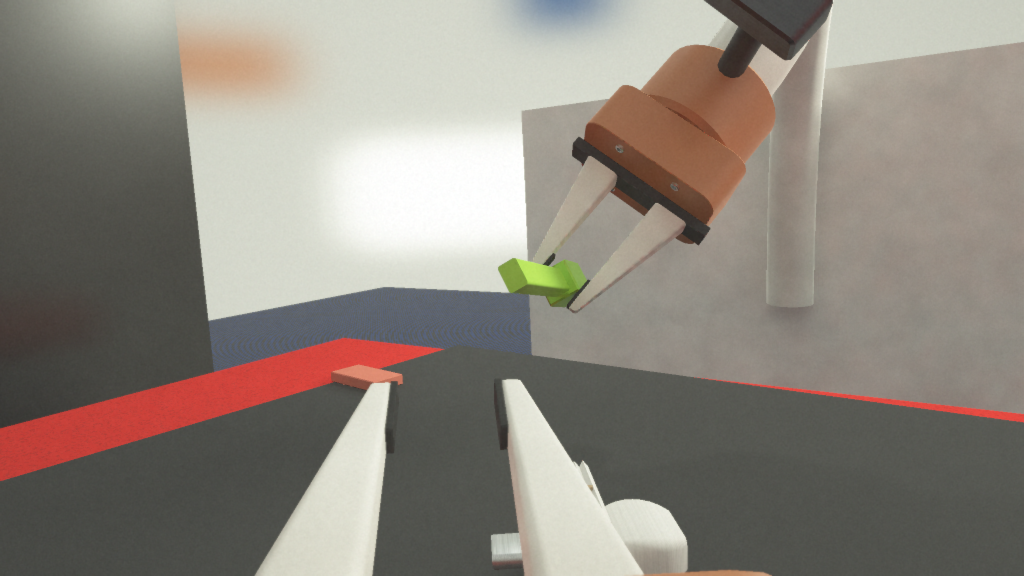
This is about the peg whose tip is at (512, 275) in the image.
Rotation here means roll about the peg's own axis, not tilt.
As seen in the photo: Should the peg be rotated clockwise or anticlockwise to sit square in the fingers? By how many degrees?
anticlockwise, 24°
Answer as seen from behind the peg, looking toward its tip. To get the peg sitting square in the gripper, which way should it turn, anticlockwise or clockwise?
clockwise
